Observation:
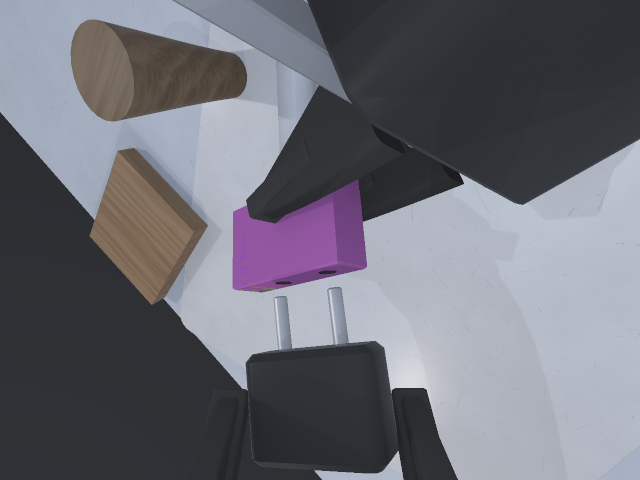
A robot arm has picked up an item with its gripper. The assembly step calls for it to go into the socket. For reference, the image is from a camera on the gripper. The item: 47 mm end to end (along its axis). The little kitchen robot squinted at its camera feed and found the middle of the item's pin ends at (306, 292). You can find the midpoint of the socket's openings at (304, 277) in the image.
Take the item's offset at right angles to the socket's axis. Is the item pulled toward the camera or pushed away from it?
pushed
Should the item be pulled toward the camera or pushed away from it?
pulled
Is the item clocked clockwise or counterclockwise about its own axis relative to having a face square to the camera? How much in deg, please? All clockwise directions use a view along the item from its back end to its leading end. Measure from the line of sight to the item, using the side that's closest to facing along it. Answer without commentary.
27 deg counterclockwise
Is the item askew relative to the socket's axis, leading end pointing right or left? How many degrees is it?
3 deg left
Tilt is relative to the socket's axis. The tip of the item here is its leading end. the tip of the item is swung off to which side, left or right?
left
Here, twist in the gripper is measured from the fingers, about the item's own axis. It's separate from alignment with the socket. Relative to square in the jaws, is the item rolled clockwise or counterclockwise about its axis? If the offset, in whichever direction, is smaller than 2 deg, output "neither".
counterclockwise
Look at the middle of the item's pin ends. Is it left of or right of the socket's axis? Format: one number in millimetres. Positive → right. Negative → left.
0.4
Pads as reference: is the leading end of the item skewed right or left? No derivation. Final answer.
left
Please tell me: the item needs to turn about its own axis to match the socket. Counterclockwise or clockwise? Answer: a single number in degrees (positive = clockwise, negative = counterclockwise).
-16
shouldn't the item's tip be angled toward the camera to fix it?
no
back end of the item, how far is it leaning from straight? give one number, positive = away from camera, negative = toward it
+4°
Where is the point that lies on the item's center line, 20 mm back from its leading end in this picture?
(313, 359)
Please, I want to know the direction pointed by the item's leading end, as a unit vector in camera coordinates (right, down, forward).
[-0.11, -0.97, 0.22]
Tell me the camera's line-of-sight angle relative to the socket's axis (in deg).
79
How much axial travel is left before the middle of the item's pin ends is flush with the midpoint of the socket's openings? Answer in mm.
4.0 mm
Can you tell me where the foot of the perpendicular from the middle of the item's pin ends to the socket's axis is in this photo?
(305, 291)
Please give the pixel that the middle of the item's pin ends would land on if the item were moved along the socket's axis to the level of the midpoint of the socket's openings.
(305, 279)
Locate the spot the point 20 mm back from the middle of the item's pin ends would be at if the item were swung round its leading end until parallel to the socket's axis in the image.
(309, 360)
